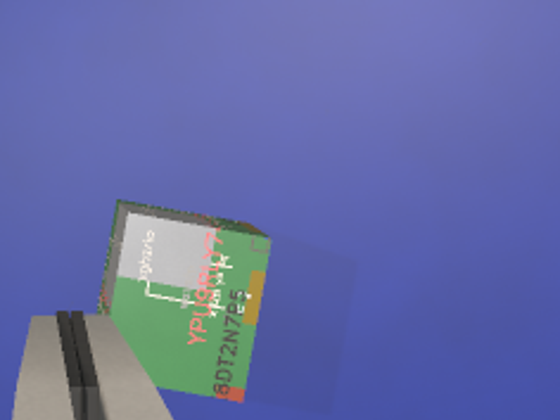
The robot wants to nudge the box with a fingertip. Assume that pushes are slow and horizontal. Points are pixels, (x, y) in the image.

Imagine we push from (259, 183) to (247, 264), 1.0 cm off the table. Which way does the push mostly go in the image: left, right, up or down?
down

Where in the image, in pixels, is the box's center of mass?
(176, 296)

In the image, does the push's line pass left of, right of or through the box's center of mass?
Right of it

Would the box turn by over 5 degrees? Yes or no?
Yes
